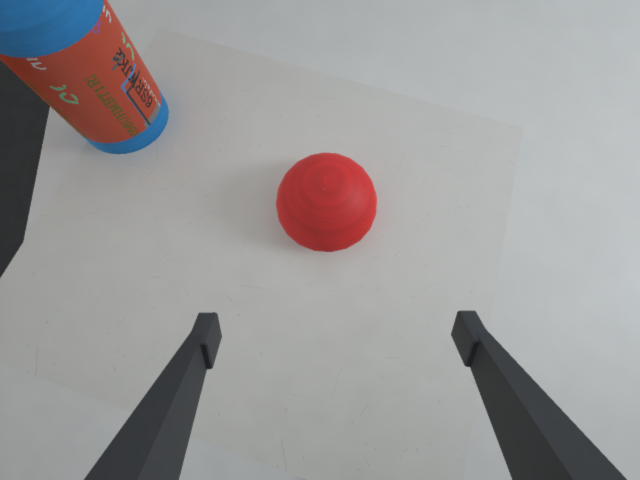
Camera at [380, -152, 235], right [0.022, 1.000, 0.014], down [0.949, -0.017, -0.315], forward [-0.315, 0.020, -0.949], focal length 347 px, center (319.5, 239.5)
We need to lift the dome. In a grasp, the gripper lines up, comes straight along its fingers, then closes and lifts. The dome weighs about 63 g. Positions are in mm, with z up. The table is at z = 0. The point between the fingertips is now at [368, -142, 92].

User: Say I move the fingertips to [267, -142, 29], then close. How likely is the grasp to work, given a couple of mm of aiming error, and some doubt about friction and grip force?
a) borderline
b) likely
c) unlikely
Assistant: a

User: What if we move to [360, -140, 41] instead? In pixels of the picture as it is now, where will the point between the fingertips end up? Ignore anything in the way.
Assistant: [334, 316]

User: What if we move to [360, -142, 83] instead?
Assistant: [335, 306]

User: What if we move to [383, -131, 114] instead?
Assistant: [377, 364]
